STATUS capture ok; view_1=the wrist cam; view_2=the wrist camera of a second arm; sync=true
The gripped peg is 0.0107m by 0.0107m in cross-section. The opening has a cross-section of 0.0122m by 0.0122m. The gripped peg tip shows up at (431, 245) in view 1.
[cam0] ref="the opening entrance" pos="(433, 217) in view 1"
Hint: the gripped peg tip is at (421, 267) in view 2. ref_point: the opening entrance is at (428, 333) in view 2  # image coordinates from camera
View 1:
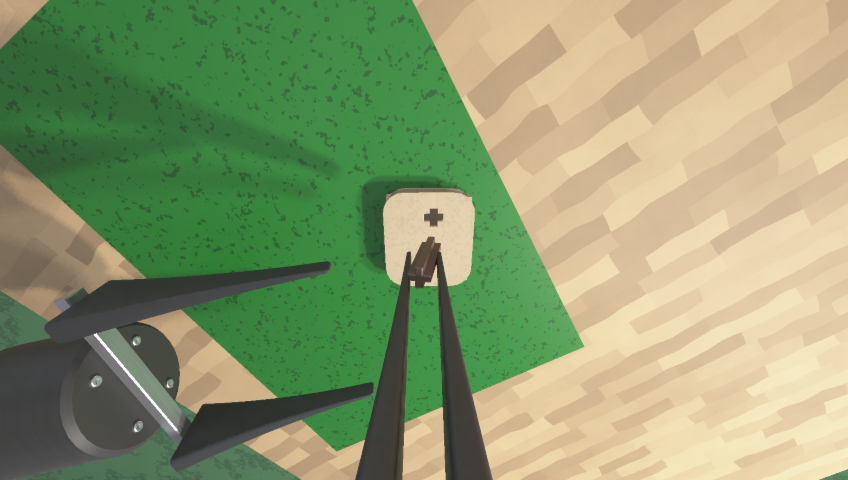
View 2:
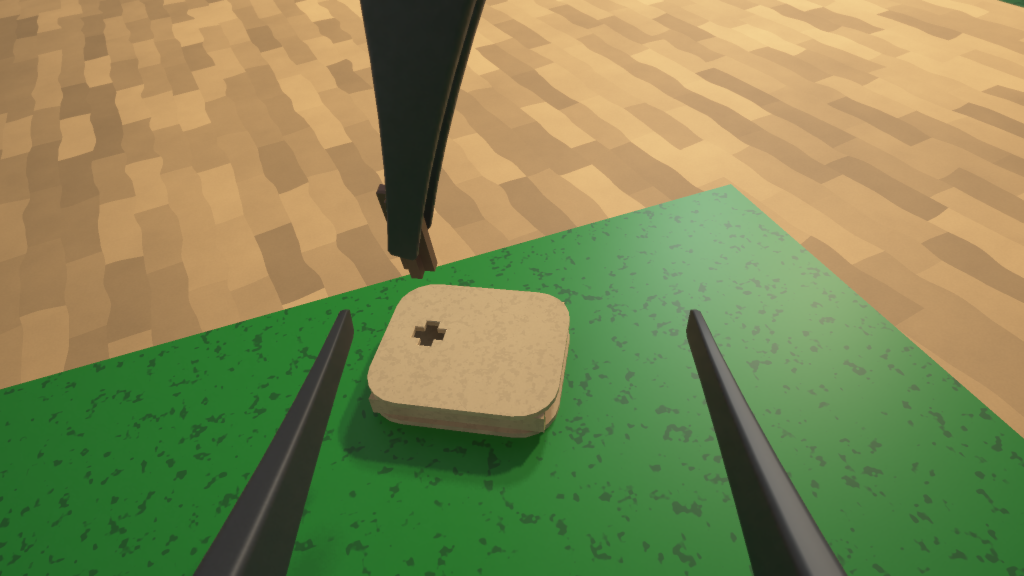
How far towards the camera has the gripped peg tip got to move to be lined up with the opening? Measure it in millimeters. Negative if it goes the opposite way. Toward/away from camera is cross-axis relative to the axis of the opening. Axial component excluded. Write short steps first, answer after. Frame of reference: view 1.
View 1: tip at (431, 245), opening at (433, 217)
View 2: tip at (421, 267), opening at (428, 333)
Let g be the gap along the axis, d the offset away from view 1's camera, and s the offset to the right in view 1
s ≈ -2.7 mm
In view 1 it looks 15.0 mm out along the axis: 0.33 g + 0.94 d + 0.02 s = 15.0
In view 2 it looks 22.2 mm out along the axis: 0.7 g - 0.24 d + 0.68 s = 22.2
Solving: g = 35.5 mm, d = 3.5 mm
Answer: 3.5
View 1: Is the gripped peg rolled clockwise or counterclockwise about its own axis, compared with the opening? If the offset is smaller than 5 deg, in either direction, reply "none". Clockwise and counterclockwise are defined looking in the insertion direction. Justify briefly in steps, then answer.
Across its tip, its midline runs from (423, 244) to (440, 245)
Matched to the opening, that would run from (423, 244) to (440, 245)
So it's rolled about 0°
Answer: none
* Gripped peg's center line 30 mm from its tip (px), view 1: (421, 270)
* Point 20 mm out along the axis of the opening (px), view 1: (434, 228)
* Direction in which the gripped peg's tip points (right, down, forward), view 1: [0.18, -0.39, 0.90]
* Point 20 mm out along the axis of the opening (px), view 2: (420, 295)
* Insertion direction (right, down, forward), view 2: [0.05, 0.73, 0.68]
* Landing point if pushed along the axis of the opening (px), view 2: (436, 338)
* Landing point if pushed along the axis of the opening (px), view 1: (429, 223)
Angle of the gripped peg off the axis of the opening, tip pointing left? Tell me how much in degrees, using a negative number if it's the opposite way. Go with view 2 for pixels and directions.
-4
